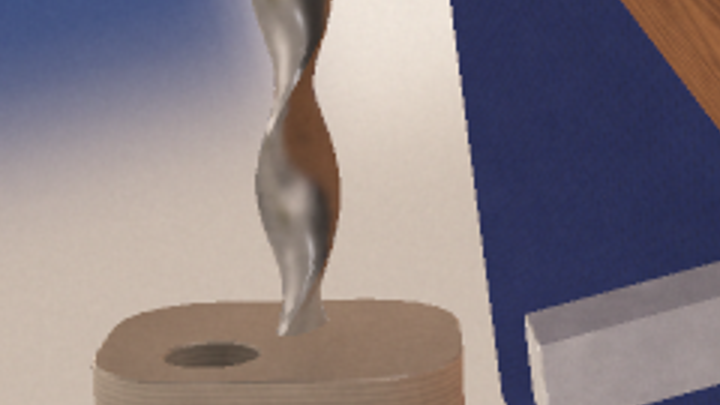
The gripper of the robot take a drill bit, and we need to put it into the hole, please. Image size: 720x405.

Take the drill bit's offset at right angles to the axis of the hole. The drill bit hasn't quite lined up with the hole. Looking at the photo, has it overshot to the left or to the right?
It has overshot to the right.
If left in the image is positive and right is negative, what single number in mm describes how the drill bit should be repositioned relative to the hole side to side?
+7 mm
